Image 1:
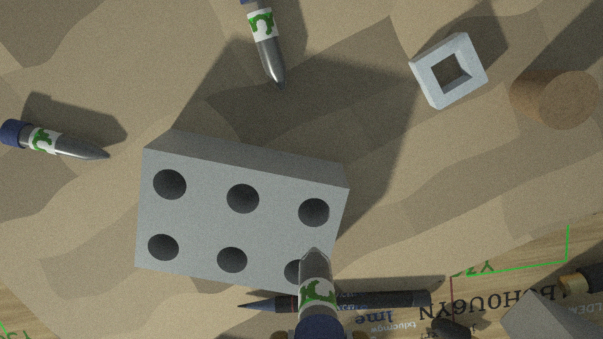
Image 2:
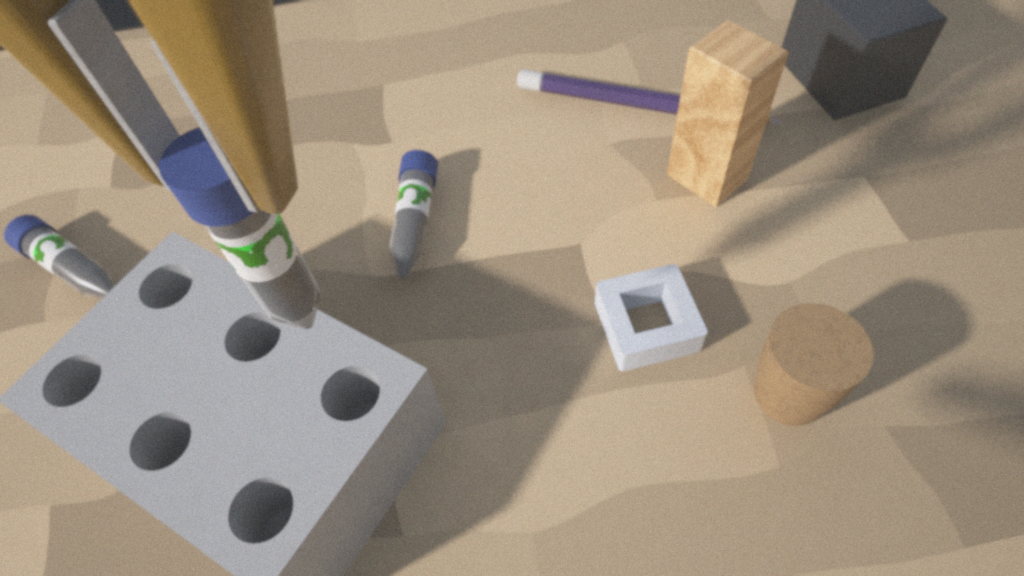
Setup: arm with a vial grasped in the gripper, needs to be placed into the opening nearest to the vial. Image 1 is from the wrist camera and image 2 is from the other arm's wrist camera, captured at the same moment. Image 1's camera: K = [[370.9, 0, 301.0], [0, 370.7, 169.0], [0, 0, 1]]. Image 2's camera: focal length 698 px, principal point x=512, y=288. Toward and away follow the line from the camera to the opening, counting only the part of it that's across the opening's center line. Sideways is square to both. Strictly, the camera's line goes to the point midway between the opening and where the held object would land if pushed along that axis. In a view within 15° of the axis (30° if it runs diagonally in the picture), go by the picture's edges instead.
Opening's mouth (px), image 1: x=314, y=212
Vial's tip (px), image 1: x=313, y=249
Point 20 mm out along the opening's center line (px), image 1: x=315, y=233
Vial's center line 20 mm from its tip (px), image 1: x=315, y=280
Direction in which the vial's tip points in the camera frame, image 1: [0.00, -0.34, 0.94]
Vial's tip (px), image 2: x=307, y=323
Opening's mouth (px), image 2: x=350, y=393
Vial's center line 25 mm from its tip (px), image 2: x=268, y=259
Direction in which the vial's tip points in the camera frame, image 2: [0.06, 0.54, 0.84]
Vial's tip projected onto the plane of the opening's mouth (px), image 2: x=347, y=389
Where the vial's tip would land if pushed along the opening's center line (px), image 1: x=311, y=211
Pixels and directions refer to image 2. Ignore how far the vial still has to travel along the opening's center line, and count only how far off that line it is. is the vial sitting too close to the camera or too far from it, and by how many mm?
too far from the camera, 1 mm
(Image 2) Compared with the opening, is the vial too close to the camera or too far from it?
Too far
